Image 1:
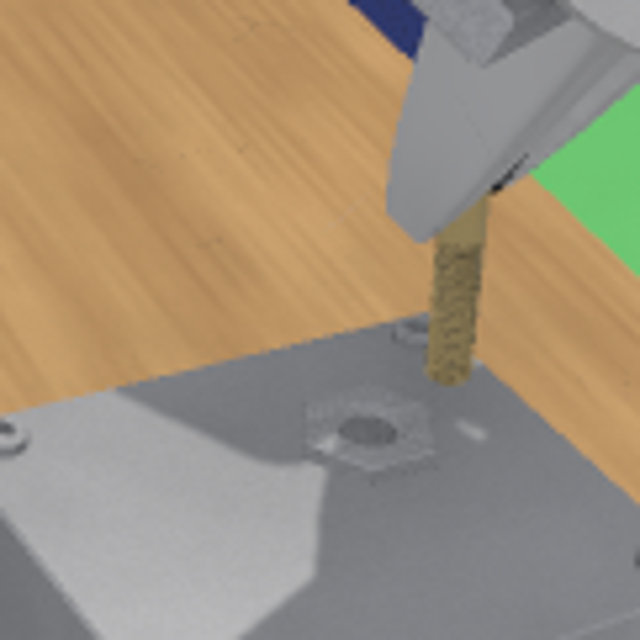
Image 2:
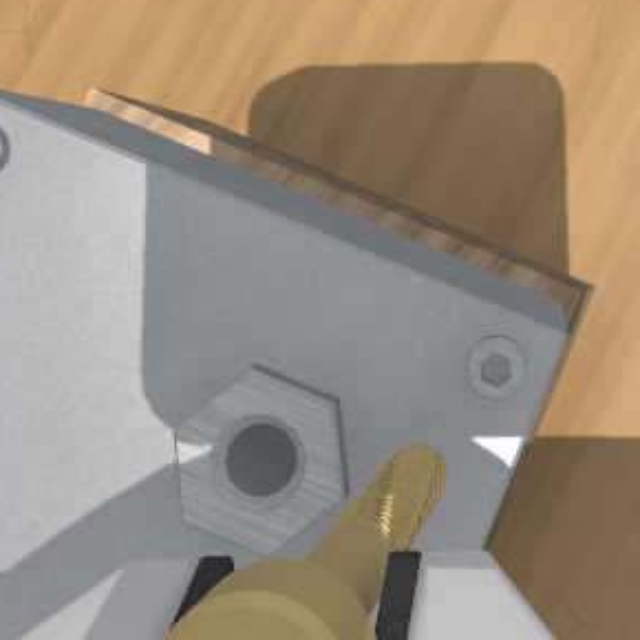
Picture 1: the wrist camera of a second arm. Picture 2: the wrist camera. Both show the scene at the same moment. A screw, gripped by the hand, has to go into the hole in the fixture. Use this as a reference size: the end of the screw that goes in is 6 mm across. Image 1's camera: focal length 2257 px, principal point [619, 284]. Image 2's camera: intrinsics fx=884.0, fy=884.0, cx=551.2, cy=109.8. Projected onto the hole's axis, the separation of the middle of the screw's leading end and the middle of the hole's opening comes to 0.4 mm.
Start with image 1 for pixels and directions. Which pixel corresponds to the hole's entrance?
[369, 423]
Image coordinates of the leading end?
[448, 372]
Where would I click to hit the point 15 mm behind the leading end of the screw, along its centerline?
[457, 273]
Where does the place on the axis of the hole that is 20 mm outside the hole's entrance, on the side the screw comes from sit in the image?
[389, 280]
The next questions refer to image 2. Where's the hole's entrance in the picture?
[257, 463]
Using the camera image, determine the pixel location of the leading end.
[418, 474]
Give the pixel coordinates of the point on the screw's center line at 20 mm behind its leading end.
[358, 557]
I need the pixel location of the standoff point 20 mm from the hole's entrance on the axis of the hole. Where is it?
[171, 545]
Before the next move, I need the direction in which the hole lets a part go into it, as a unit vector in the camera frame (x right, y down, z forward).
[-0.02, 0.10, 1.00]
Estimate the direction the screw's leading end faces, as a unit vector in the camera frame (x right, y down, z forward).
[0.07, 0.10, 0.99]
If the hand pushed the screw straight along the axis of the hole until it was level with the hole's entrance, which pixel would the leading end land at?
[418, 472]
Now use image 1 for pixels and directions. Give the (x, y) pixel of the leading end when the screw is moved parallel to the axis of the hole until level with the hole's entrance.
[447, 374]
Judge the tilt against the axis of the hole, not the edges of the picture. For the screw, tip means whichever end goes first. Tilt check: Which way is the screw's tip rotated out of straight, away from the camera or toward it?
The tip is rotated 4.2° away from the camera.
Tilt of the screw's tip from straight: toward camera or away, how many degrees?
Away, 4.2°
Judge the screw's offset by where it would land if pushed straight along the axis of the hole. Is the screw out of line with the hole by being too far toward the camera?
No
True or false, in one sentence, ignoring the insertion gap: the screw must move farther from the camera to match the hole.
False, it must not move farther from the camera.
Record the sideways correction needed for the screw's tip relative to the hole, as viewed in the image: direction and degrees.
Left, 2.8°
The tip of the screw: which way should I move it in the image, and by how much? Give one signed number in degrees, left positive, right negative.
2.8°
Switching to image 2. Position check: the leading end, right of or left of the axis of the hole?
right
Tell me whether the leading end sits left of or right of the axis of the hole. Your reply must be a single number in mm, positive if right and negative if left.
15.5
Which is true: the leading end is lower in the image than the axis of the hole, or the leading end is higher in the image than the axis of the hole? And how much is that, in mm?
0.9 mm lower
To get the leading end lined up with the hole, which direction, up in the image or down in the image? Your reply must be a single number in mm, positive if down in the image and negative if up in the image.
-0.9
